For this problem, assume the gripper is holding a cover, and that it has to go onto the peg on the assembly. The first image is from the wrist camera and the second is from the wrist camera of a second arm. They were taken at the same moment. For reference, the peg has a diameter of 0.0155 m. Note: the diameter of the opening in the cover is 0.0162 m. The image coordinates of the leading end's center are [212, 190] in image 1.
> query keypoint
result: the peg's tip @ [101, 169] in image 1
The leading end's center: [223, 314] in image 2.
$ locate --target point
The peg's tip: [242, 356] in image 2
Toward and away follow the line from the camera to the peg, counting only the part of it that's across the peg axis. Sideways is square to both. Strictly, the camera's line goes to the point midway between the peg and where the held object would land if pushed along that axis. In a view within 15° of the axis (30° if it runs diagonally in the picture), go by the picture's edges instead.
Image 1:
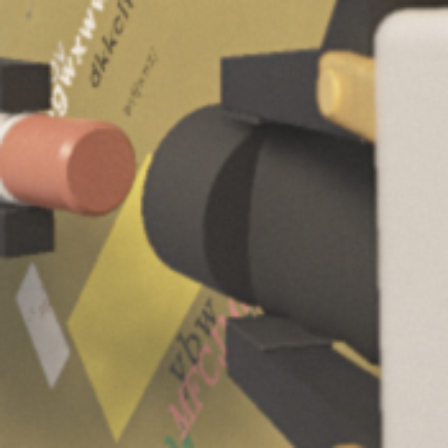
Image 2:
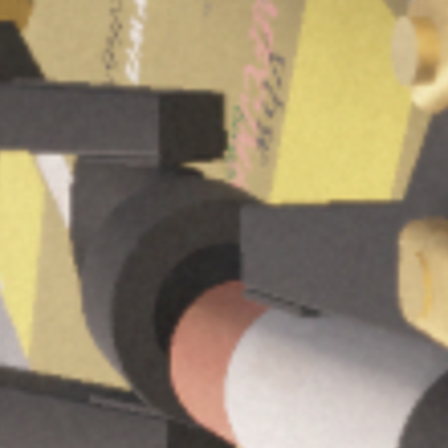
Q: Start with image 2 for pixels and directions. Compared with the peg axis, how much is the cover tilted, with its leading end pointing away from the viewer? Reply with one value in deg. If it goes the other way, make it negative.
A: 3

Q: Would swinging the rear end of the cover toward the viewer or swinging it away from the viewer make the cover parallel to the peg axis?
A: Away

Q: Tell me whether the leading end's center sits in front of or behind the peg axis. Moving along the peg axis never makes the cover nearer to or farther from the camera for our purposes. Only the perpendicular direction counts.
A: Behind

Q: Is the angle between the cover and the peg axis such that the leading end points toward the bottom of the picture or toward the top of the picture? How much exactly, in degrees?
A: 7° down

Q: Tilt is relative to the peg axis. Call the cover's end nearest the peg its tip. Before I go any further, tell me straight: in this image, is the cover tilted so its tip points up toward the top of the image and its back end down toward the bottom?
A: No

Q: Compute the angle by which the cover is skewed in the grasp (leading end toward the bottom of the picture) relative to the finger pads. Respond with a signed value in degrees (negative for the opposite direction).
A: 7
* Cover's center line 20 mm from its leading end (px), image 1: [302, 224]
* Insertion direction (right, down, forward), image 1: [-0.59, 0.02, 0.80]
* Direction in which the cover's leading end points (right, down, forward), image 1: [-0.59, -0.11, 0.80]
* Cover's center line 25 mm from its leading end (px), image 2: [165, 266]
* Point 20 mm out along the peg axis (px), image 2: [189, 333]
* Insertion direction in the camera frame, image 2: [0.23, -0.03, -0.97]
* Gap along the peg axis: 22.8 mm
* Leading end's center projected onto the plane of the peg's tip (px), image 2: [287, 338]
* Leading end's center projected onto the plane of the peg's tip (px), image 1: [125, 176]

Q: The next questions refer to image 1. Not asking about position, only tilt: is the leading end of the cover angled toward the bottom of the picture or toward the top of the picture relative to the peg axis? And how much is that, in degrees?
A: 7° up

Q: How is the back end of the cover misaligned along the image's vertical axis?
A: Tilted down
